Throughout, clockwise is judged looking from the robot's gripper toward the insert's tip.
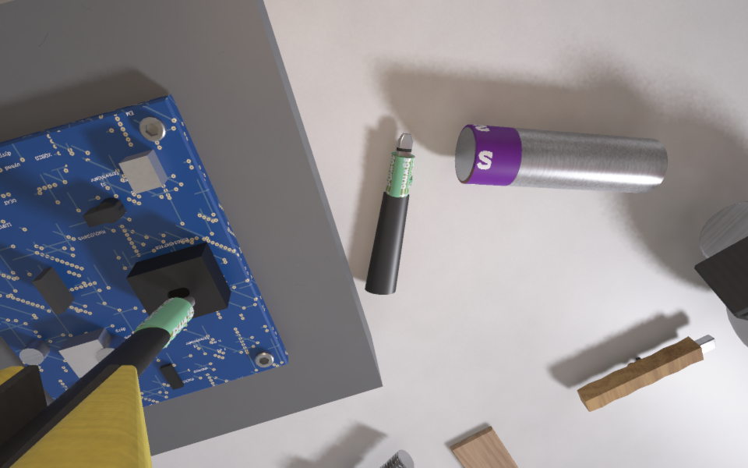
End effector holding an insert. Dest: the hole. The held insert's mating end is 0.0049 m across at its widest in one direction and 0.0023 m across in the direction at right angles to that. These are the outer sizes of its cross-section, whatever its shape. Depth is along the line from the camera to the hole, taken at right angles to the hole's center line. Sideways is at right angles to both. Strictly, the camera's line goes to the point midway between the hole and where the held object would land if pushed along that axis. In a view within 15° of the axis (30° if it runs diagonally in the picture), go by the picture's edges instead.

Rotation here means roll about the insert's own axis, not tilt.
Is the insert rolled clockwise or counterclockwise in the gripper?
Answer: Counterclockwise
